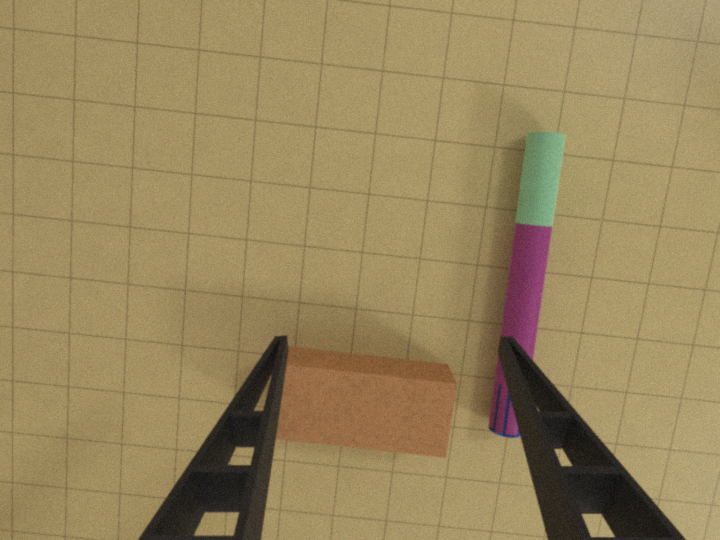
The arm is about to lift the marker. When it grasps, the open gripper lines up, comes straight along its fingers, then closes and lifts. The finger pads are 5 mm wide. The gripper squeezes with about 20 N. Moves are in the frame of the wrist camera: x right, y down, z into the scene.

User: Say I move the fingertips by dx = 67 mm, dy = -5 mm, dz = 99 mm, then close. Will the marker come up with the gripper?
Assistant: Yes.
